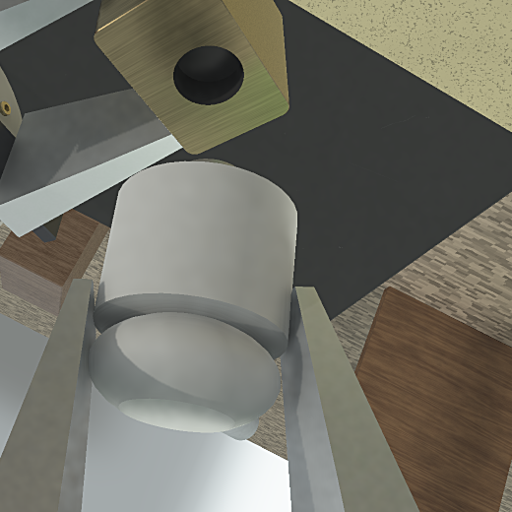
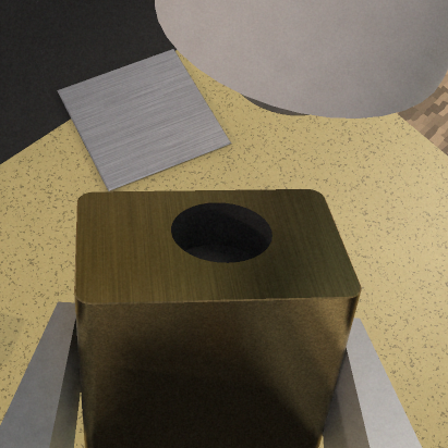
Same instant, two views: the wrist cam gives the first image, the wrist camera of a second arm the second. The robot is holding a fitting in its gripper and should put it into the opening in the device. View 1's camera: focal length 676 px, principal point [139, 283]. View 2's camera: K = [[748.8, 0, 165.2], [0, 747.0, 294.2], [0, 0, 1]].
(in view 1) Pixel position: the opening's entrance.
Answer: [208, 76]
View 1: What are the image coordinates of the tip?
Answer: [210, 179]
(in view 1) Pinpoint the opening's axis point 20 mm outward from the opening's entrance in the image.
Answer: [206, 136]
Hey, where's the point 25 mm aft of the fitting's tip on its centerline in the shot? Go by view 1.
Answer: [195, 285]
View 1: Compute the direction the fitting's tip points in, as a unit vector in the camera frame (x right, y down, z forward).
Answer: [0.16, -0.90, 0.41]
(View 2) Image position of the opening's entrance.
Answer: [221, 231]
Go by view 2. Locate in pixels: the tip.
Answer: [282, 81]
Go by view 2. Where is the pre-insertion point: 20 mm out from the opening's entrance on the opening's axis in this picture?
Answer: [232, 116]
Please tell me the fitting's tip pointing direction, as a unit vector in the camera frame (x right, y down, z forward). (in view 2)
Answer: [-0.15, 0.61, 0.78]
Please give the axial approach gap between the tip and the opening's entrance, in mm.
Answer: 26.4
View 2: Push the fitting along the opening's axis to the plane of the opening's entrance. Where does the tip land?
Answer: [260, 239]
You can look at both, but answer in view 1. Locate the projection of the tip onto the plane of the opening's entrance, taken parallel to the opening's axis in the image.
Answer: [212, 98]
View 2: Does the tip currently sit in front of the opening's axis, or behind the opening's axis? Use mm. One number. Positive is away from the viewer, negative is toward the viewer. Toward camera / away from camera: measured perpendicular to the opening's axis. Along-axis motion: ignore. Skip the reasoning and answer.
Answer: -1.1
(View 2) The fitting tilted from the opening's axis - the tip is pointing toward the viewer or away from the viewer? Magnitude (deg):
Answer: 9 degrees away
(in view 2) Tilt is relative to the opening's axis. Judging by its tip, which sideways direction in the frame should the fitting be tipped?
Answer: Right
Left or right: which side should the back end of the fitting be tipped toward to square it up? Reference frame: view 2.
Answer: Left
